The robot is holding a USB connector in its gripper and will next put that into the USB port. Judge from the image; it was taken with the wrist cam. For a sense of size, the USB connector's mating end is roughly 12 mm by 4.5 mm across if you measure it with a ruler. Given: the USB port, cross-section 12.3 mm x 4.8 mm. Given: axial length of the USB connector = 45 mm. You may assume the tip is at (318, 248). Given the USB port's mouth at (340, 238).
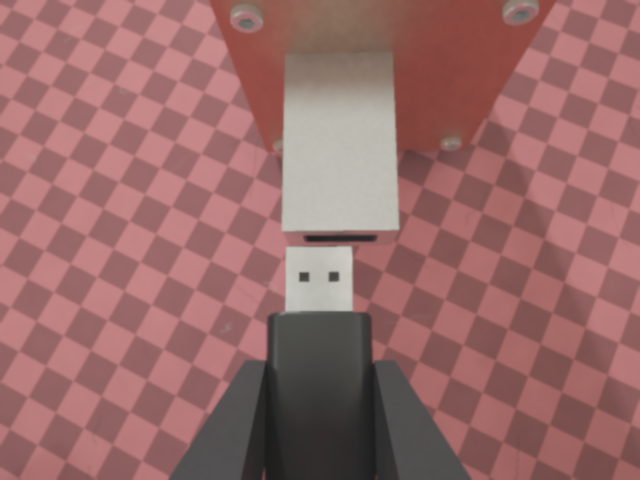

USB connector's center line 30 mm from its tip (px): (320, 419)
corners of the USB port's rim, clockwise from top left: (306, 235), (374, 235), (372, 241), (308, 241)
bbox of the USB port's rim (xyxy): [306, 235, 374, 241]
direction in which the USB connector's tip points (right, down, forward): [-0.01, -0.98, 0.22]
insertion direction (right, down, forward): [0.00, -0.98, 0.22]
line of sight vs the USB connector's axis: 78°
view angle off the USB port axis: 77°
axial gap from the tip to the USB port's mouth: 1.8 mm
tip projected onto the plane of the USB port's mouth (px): (318, 238)
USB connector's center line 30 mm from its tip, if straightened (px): (318, 419)
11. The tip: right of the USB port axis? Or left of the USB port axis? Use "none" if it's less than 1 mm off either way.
left
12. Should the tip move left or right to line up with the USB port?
right
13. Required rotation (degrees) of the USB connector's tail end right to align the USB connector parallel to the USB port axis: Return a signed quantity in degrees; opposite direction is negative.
0
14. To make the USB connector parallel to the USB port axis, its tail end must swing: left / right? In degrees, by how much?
0°
